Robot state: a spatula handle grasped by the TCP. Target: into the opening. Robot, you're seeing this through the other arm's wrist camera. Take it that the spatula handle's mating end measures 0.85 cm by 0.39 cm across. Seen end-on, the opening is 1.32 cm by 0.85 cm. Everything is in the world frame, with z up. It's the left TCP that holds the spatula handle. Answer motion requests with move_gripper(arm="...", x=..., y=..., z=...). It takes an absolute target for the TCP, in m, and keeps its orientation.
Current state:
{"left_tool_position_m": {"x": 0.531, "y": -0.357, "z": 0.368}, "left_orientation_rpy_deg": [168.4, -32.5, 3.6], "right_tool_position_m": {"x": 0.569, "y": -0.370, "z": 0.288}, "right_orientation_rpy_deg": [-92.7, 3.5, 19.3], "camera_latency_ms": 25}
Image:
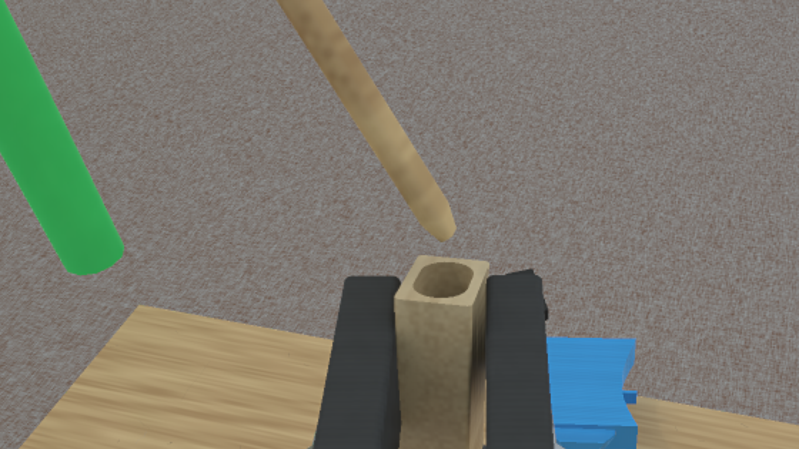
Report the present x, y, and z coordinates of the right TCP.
{"x": 0.569, "y": -0.370, "z": 0.288}

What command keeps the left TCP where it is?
move_gripper(arm="left", x=0.531, y=-0.357, z=0.368)
